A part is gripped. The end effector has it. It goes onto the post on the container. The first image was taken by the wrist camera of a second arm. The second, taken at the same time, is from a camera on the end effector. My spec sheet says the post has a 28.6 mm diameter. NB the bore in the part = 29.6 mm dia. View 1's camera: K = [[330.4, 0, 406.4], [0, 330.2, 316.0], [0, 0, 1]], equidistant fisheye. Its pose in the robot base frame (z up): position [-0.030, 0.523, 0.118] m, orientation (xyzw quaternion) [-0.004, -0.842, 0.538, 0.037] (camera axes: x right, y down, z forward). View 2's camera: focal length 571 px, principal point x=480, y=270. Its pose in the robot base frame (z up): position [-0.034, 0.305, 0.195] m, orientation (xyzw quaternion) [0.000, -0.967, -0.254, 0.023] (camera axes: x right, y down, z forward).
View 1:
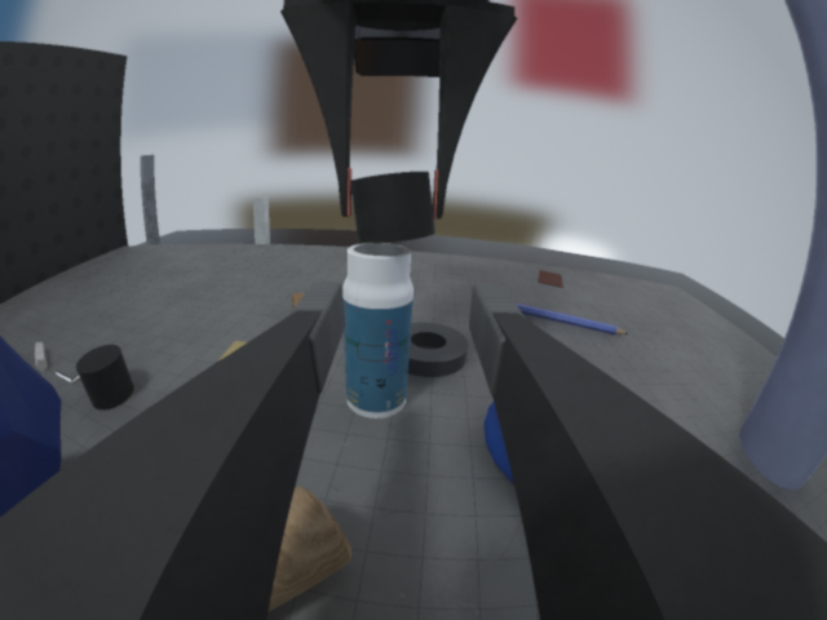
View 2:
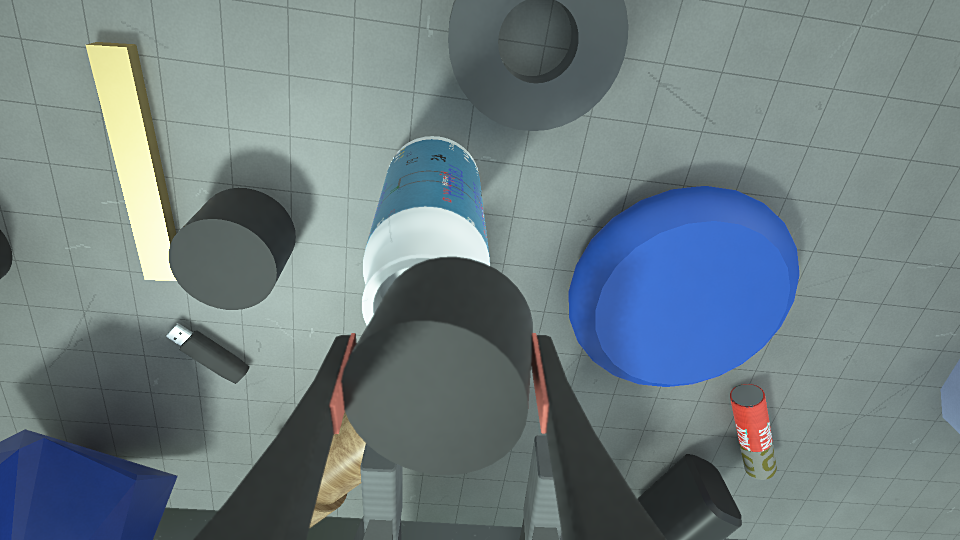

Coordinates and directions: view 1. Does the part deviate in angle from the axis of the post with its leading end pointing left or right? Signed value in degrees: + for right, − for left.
9
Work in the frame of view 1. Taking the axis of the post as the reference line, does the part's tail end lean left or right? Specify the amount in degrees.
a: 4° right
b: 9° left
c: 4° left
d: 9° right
b
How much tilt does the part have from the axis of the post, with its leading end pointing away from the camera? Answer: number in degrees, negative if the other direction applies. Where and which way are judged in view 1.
-4
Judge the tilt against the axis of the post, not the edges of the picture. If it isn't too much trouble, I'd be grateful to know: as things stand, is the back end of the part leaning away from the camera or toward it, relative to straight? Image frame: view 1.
Away
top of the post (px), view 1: x=379, y=249
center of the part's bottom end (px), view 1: x=396, y=236
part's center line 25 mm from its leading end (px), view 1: x=390, y=180
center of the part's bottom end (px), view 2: x=456, y=326
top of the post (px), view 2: x=423, y=310
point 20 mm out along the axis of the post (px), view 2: x=419, y=365
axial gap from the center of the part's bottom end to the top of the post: 6.2 mm
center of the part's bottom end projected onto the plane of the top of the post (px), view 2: x=456, y=310
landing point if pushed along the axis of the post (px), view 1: x=395, y=250
